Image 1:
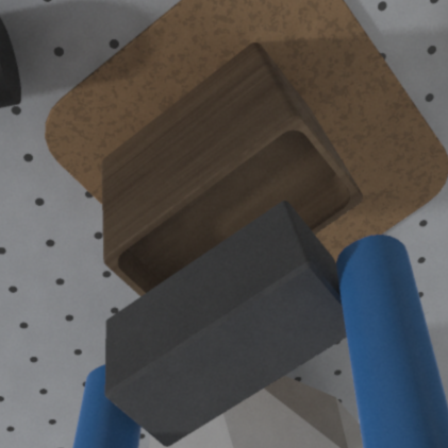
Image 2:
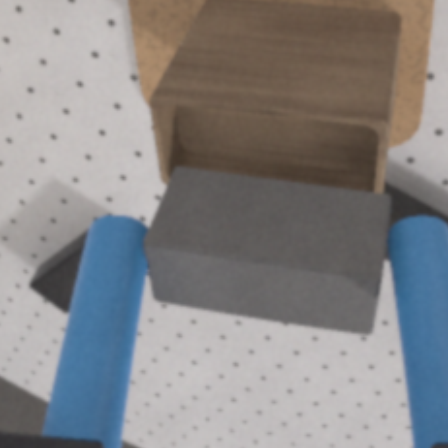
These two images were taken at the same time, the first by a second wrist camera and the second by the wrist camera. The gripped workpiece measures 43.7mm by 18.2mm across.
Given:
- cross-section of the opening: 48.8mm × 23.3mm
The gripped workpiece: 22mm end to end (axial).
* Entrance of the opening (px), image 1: (233, 230)
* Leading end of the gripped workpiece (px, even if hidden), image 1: (219, 289)
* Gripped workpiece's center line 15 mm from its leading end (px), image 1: (228, 337)
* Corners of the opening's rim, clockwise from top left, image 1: (110, 261), (296, 123), (356, 199), (179, 323)
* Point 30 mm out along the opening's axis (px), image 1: (259, 318)
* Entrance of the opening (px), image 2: (266, 156)
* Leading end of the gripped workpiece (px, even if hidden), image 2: (281, 210)
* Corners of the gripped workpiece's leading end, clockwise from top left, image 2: (178, 166), (388, 194), (379, 251), (185, 223)
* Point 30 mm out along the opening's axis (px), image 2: (233, 256)
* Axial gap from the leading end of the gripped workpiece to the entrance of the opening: 16 mm
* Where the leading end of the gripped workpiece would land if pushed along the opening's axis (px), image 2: (295, 161)
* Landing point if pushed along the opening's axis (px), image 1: (209, 246)
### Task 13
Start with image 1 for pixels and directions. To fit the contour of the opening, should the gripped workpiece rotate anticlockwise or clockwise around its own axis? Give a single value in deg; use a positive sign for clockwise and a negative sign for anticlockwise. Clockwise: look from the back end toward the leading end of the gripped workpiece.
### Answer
-1
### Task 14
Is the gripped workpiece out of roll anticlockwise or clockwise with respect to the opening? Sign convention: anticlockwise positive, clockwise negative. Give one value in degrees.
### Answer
-1
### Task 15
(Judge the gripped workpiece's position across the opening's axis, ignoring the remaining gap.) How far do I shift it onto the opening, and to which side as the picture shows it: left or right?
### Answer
6 mm to the right
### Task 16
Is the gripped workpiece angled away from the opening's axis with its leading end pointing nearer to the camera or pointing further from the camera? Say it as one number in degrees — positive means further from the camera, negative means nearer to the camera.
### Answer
1
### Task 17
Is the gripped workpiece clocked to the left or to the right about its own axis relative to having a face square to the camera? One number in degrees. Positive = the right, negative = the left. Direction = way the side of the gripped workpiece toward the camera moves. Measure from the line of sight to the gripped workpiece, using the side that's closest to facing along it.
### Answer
-27
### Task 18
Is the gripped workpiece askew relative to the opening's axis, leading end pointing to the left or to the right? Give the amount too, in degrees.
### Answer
1° right
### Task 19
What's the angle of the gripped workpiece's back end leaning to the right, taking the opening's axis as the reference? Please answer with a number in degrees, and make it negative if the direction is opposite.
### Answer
-1
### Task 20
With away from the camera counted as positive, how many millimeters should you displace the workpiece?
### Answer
-2 mm
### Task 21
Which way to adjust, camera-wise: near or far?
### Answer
Near.
